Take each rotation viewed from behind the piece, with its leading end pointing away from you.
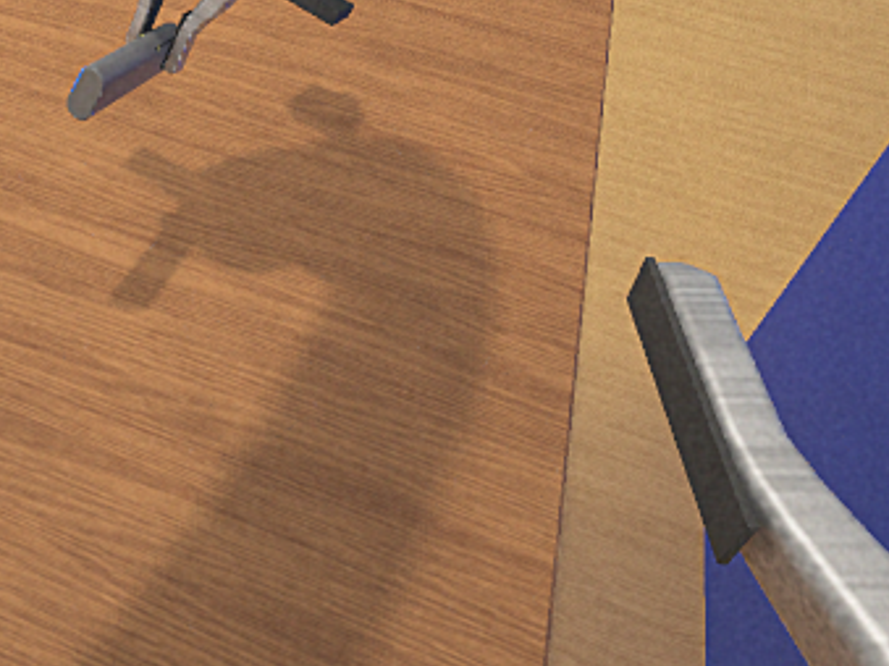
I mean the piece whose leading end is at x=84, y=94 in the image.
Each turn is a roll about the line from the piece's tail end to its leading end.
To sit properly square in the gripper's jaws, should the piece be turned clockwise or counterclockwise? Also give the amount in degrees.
clockwise, 7.5°
